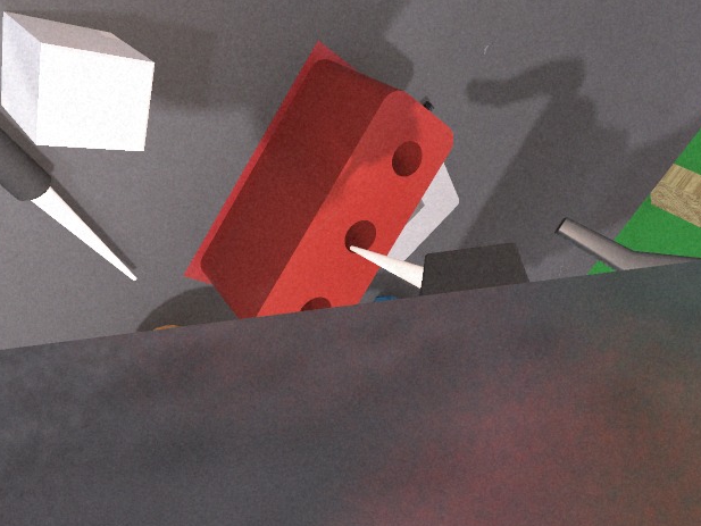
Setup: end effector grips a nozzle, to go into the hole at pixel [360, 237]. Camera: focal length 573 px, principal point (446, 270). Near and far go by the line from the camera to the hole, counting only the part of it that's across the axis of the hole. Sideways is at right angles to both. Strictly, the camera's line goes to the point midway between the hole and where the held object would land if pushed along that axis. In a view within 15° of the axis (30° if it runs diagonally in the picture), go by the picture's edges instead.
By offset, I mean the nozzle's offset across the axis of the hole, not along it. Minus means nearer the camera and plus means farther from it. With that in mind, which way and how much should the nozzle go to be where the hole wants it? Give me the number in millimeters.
+18.9 mm
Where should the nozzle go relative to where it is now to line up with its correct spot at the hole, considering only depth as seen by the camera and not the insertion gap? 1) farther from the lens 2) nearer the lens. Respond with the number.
1
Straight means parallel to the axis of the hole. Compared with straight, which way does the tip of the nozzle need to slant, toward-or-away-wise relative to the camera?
Toward the camera
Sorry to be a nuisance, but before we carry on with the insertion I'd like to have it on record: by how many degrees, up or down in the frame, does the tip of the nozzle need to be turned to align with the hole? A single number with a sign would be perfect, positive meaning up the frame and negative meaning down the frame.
+9°
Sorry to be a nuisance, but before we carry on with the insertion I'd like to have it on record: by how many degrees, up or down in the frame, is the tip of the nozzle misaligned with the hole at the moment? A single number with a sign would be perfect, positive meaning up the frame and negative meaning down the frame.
-9°
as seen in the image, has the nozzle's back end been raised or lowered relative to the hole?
it's been raised.
